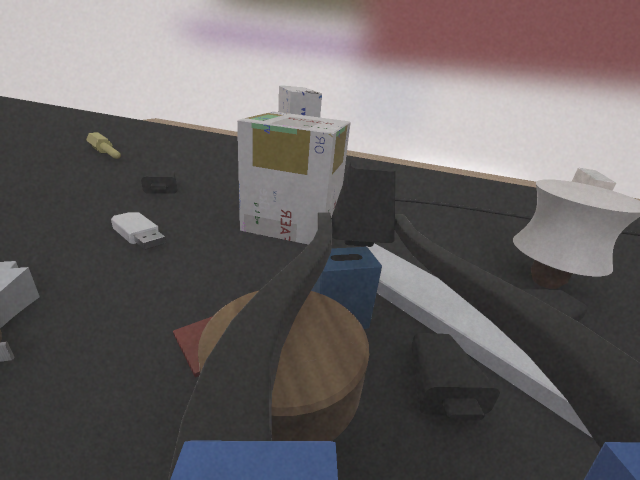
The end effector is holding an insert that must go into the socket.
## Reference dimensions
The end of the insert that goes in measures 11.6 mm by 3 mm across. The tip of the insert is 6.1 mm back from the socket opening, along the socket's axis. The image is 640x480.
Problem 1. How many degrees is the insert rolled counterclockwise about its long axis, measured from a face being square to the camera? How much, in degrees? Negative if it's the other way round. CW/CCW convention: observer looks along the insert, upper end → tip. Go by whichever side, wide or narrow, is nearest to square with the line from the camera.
11

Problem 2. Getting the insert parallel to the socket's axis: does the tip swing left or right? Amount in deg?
Right, 1°
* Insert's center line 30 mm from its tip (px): (371,170)
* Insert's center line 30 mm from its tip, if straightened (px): (371,168)
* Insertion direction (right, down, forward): [-0.09, 0.88, 0.46]
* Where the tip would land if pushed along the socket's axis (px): (356,257)

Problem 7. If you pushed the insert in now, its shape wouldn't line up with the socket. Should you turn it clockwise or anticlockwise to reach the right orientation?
Turn it anticlockwise.
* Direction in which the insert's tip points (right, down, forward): [-0.09, 0.85, 0.52]

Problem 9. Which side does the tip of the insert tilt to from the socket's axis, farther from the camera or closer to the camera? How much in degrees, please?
Farther, 4°

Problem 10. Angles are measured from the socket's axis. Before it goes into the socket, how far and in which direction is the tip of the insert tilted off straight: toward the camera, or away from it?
4° away from the camera

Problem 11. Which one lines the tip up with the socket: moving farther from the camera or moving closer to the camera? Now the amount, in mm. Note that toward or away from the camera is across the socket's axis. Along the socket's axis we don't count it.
Closer, 1.1 mm
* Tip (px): (358,244)

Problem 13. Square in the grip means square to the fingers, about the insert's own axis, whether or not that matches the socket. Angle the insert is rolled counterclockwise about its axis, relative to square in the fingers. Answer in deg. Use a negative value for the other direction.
0
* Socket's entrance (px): (346,257)
